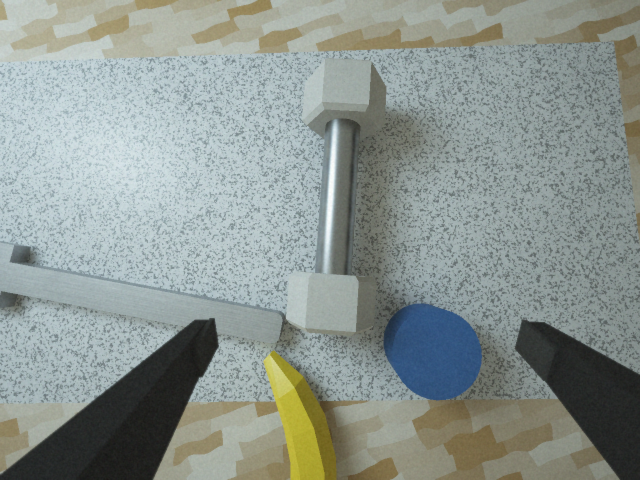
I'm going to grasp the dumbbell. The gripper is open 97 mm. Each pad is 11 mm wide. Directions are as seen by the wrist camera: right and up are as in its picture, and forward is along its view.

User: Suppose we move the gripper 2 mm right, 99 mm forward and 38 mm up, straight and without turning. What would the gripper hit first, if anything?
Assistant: Nothing

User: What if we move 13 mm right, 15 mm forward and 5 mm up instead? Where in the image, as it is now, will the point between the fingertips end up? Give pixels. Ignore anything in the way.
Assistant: (394, 306)

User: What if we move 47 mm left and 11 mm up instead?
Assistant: (221, 298)
